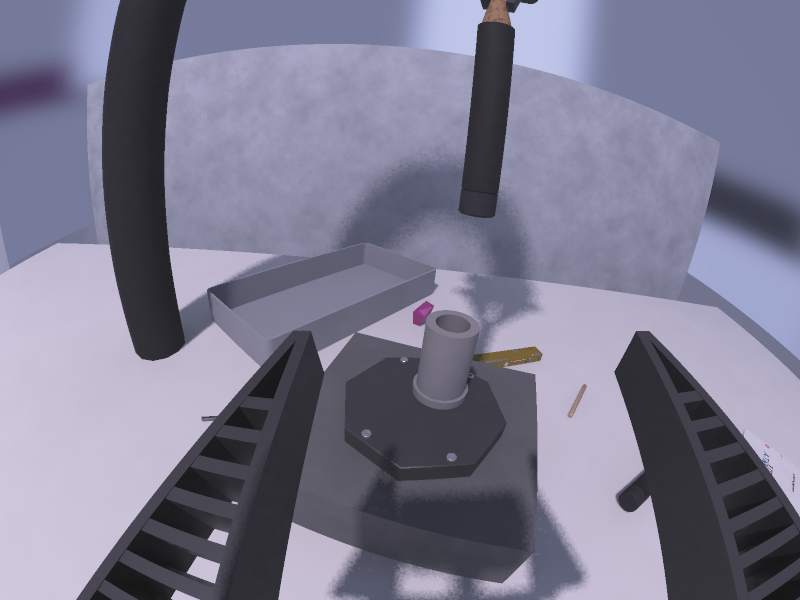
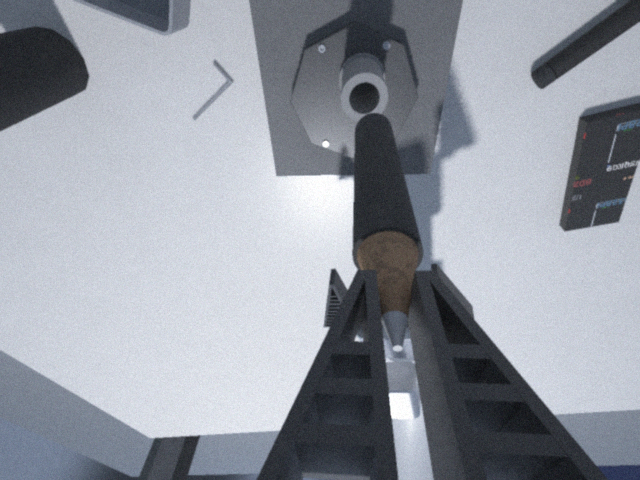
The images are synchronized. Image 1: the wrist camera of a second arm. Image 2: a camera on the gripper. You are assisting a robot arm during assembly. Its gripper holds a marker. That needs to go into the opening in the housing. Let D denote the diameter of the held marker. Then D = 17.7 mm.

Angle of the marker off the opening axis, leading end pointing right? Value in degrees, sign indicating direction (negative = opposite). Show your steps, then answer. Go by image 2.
Leading end at (373, 131)
50 mm back along its center line: (378, 177)
If it were straight, that would be at (381, 184)
The difference has a component of 2.5 px left
At about 2.82 px/mm, that's 2.5 / 2.82 = 0.9 mm
Its tail end leans asin(0.9 / 50) = 1° that way, so its leading end points right
So: 1
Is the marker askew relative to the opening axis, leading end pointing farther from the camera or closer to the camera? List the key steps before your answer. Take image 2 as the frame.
If it were straight, the marker would be seen about 22° from end-on
It's seen about 19° from end-on
Its tail end leans 22 - 19 = 3° closer to the camera, so its leading end points farther from the camera
So: farther
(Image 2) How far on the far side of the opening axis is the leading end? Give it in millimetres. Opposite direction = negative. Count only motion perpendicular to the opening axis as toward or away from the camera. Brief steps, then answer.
Image 2: leading end at (373, 131), opening at (364, 98)
Image 1: leading end at (476, 214), opening at (453, 323)
Let g be the gap along the axis, d the offset away from image 2's camera, and s the offset to the right in image 2
s ≈ 2.1 mm
In image 2 it looks 15.1 mm out along the axis: 0.29 g + 0.96 d - 0.02 s = 15.1
In image 1 it looks 53.1 mm out along the axis: 0.87 g - 0.48 d + 0.06 s = 53.1
Solving: g = 59.7 mm, d = -2.2 mm
So: -2.2
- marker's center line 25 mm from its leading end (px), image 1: (483, 163)
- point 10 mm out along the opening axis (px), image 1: (456, 306)
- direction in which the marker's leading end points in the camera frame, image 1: [-0.09, 0.91, 0.40]
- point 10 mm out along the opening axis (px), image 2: (365, 103)
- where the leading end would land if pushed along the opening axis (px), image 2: (367, 94)
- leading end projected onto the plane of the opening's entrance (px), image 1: (456, 321)
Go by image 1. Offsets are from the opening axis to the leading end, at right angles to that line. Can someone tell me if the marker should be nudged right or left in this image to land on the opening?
It should be nudged left.
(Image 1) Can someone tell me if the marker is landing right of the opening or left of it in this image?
It's landing right of it.
